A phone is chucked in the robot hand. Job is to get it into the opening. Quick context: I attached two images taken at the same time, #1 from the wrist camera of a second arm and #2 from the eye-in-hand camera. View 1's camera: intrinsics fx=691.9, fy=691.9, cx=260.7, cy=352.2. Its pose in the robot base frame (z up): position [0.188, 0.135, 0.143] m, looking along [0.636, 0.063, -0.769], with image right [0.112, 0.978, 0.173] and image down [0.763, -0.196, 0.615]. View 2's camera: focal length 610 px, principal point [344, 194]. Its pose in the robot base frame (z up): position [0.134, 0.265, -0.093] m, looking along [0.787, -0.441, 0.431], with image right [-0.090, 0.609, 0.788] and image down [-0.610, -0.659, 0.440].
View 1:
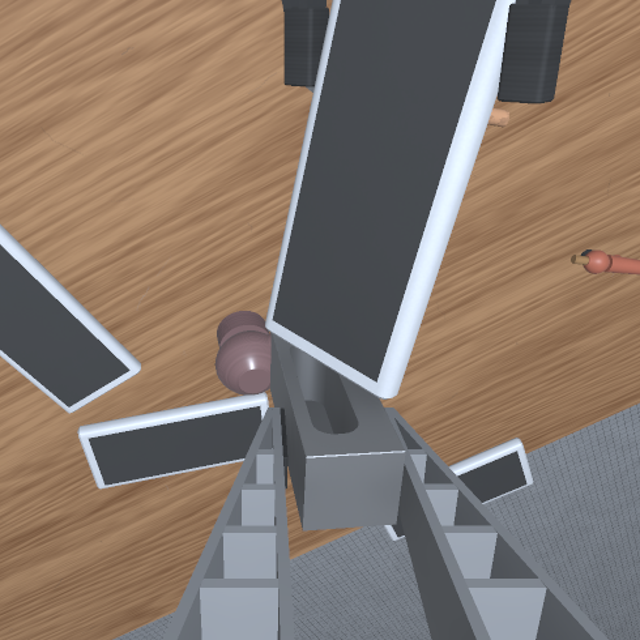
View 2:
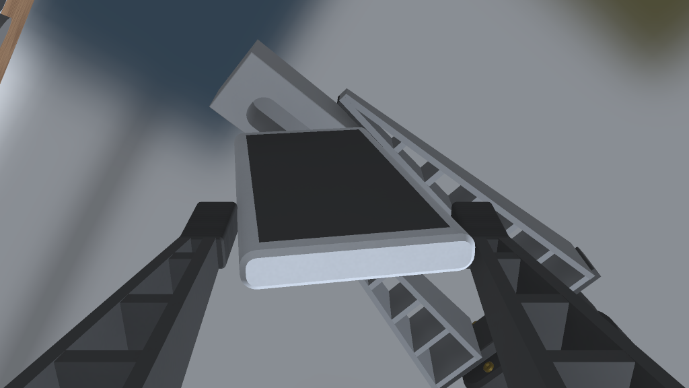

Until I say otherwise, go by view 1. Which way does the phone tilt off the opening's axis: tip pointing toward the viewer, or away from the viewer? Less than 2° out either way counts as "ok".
ok

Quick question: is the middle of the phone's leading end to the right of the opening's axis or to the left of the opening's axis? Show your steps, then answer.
Tip at [327, 360], opening at [320, 383]
Gap along the axis ≈ 5.3 mm
Pushed straight in, it lands at [326, 375]
Its miss has a component of 4.8 px to the right
Scale that way ≈ 3.25 px/mm
Offset = 4.8 / 3.25 = 1.5 mm
Final answer: Right

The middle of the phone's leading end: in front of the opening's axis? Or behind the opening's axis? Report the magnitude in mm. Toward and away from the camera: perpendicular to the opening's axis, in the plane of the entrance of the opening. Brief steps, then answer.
View 1: tip at [327, 360], opening at [320, 383]
View 2: tip at [302, 140], opening at [307, 147]
Let g be the gap along the axis, d the offset away from view 1's camera, and s the offset to the right in view 1
s ≈ 1.5 mm
In view 1 it looks 7.1 mm out along the axis: 0.86 g + 0.51 d = 7.1
In view 2 it looks -2.6 mm out along the axis: 0.34 g - 0.7 d - 0.62 s = -2.6
Solving: g = 5.3 mm, d = 5.0 mm
Final answer: Behind, 5.0 mm

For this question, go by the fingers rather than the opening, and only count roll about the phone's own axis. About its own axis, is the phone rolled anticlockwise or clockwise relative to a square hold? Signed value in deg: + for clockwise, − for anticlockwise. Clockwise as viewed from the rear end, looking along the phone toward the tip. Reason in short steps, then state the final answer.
Across its tip, its midline runs from [271, 326] to [389, 397]
Square in the fingers, that would run from [272, 326] to [388, 398]
So it's rolled about 1° anticlockwise
Final answer: -1

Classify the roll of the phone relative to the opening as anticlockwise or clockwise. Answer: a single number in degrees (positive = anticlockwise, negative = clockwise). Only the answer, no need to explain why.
+40

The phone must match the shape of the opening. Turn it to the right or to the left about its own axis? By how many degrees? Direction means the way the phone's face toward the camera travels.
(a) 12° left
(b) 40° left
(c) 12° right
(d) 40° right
b

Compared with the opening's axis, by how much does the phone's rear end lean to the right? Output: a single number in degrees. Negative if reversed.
+10

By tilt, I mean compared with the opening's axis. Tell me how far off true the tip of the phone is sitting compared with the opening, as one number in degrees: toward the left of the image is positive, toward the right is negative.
10°
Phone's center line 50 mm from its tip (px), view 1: [368, 204]
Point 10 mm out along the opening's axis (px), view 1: [322, 354]
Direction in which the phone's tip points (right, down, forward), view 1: [-0.18, 0.86, 0.48]
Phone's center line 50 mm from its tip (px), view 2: [321, 179]
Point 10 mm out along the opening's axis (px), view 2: [307, 157]
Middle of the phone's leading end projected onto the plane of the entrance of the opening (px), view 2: [302, 136]
